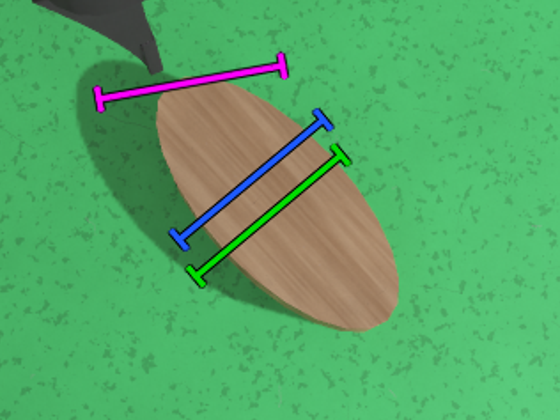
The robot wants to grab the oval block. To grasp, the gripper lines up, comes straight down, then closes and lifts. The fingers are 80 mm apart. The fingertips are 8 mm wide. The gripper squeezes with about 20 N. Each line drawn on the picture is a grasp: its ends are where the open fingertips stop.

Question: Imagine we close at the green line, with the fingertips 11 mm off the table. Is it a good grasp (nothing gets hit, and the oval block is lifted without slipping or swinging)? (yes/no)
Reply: yes
